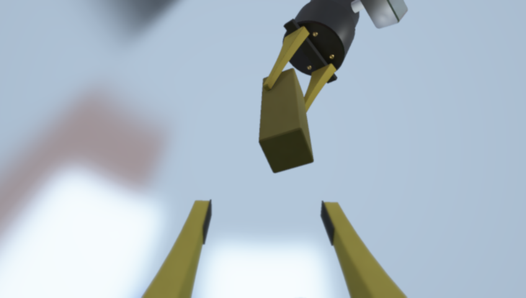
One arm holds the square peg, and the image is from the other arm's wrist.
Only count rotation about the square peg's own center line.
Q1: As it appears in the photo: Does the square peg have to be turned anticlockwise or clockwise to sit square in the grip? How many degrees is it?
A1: 19° anticlockwise
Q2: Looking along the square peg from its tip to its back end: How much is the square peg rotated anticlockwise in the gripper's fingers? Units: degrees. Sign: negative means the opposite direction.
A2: -19
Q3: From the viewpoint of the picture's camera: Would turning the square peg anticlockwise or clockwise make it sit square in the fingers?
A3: anticlockwise
